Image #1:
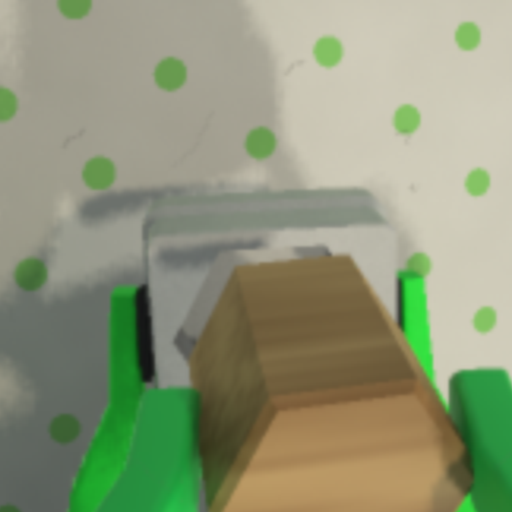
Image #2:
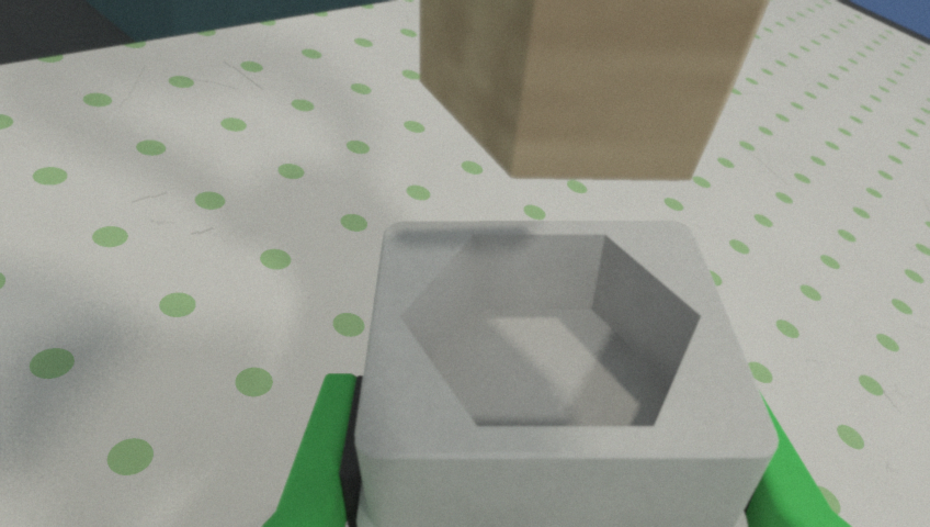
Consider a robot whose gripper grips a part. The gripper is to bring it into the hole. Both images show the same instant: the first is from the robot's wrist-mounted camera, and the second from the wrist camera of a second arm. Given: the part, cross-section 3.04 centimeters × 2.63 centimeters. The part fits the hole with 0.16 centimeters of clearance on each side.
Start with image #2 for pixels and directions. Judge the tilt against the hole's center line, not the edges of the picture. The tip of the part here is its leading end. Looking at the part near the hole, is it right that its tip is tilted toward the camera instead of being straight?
No
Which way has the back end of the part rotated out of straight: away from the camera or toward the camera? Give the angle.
Toward the camera, 8°
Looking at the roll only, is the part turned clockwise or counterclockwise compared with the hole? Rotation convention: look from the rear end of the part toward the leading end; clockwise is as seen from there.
Counterclockwise
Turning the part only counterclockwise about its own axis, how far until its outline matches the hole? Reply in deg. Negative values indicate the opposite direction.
-2
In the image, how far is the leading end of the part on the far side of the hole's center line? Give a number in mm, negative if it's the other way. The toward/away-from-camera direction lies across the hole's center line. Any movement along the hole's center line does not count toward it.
6.7
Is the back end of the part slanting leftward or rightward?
It slants rightward.
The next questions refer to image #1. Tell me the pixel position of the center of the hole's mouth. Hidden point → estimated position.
(276, 335)
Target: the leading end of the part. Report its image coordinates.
(296, 344)
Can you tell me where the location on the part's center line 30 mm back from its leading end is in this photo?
(337, 464)
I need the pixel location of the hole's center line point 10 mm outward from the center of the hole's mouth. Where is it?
(281, 355)
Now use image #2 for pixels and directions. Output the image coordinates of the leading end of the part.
(576, 95)
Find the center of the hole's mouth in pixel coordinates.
(550, 316)
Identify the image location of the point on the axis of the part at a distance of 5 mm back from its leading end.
(586, 49)
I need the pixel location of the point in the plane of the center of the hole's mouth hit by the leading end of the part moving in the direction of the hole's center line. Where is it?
(554, 277)
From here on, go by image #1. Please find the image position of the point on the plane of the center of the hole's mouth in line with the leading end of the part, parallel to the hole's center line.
(281, 296)
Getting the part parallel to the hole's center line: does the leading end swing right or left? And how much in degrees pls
Right, 1 degree
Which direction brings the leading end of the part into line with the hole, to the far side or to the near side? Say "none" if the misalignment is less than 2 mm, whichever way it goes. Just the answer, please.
Far side
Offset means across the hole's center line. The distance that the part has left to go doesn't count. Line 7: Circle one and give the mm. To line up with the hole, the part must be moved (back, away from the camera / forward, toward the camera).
Back, away from the camera, 6.2 mm
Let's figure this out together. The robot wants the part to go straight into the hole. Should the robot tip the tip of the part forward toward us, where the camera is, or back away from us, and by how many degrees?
Back away from us, 9 degrees.
